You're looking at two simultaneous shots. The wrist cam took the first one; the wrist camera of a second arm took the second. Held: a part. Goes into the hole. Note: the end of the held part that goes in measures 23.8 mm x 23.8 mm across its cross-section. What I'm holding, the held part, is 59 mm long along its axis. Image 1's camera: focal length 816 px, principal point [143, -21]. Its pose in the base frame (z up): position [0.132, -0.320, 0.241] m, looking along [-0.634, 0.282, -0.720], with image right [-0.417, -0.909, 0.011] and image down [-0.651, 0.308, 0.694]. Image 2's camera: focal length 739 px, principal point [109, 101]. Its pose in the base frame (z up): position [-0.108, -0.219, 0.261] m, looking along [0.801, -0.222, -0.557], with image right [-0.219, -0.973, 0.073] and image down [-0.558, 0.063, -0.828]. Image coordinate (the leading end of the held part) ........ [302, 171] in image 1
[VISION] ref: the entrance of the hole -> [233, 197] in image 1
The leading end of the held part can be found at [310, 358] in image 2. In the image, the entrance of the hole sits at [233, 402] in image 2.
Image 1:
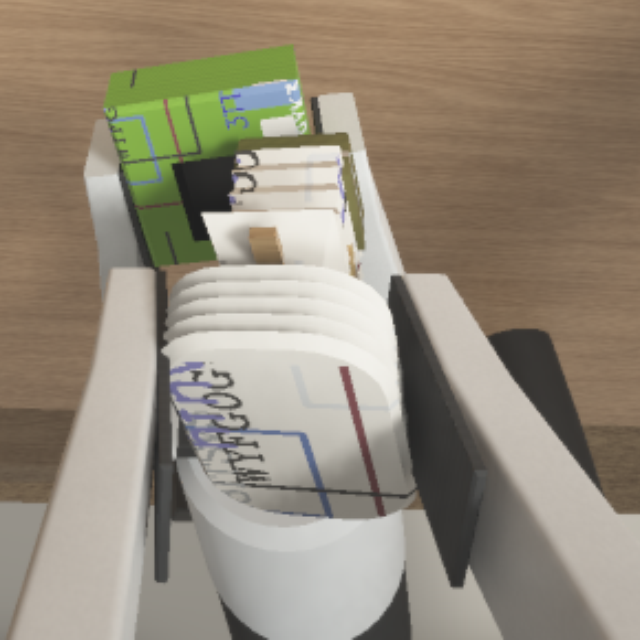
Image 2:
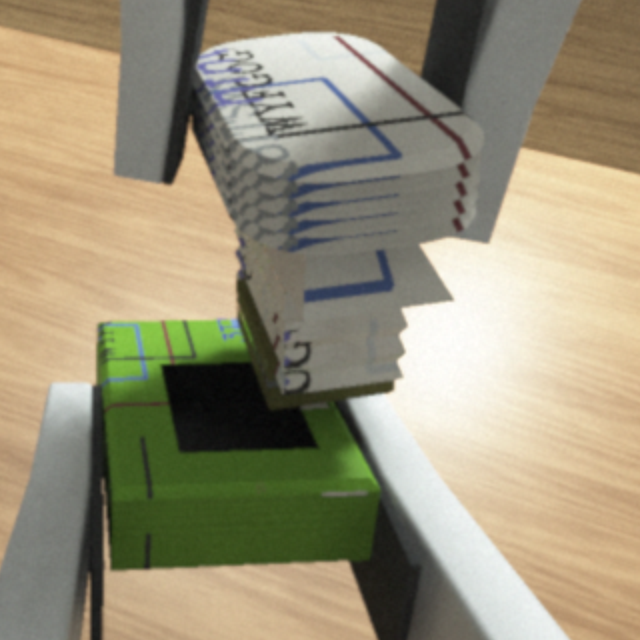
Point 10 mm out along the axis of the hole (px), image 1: [233, 227]
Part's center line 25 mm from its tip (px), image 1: [297, 266]
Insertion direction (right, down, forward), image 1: [0.10, -0.46, 0.88]
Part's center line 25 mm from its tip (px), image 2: [312, 255]
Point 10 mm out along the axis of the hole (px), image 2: [237, 357]
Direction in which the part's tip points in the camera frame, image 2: [0.10, 0.91, 0.40]
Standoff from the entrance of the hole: 3.5 mm
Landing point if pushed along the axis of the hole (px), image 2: [308, 373]
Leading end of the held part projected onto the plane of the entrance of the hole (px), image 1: [301, 161]
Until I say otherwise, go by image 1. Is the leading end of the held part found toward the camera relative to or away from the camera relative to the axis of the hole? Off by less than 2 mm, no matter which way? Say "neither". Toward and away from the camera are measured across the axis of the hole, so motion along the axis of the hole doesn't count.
Toward
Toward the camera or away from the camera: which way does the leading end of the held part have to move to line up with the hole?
Away
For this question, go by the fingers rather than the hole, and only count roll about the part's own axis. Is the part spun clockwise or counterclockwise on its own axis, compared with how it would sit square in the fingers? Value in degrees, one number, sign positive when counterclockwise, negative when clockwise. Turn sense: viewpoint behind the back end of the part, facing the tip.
17
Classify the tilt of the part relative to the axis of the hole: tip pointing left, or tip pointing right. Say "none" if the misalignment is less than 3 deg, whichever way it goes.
Right
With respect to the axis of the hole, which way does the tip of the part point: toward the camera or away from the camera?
Toward
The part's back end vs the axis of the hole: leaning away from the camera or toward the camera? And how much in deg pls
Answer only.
8 deg away
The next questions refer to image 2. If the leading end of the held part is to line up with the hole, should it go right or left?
Left
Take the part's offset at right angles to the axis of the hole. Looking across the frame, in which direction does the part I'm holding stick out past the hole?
To the right.
